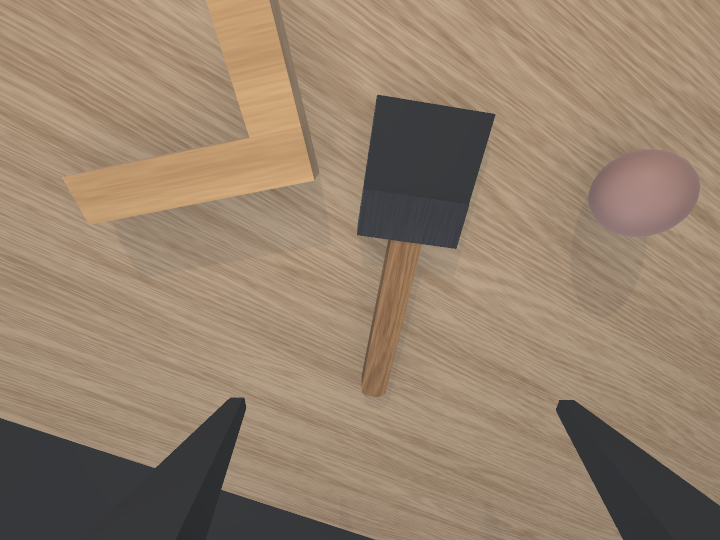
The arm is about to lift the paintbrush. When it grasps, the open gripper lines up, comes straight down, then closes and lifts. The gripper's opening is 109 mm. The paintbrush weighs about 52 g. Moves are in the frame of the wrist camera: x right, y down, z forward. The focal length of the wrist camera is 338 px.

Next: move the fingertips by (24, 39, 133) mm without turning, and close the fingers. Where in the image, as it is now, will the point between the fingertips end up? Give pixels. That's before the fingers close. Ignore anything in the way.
(411, 385)

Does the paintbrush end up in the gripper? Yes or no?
Yes

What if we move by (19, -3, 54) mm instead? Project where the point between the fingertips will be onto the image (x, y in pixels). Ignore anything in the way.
(425, 355)

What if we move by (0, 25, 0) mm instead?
(400, 475)
